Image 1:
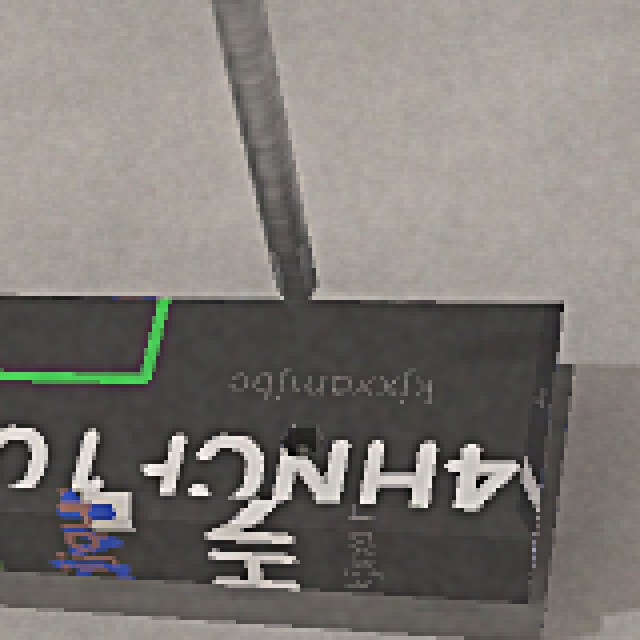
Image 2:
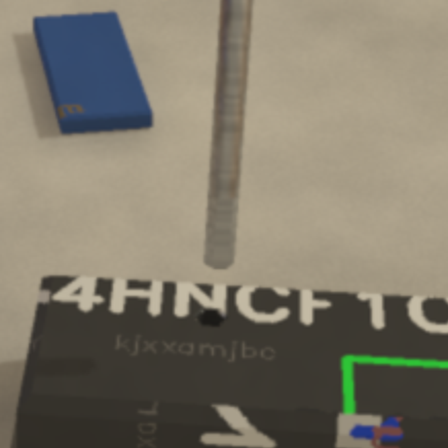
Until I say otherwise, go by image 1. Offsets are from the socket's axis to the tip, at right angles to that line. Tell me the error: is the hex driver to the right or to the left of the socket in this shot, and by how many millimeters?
To the right, 1.2 millimeters

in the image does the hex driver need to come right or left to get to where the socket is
left

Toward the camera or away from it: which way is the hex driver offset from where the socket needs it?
Away

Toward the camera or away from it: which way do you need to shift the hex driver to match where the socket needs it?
Toward

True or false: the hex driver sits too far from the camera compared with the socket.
True

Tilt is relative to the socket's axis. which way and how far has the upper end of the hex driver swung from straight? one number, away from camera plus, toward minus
-13°

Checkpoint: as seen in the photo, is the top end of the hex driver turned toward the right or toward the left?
left
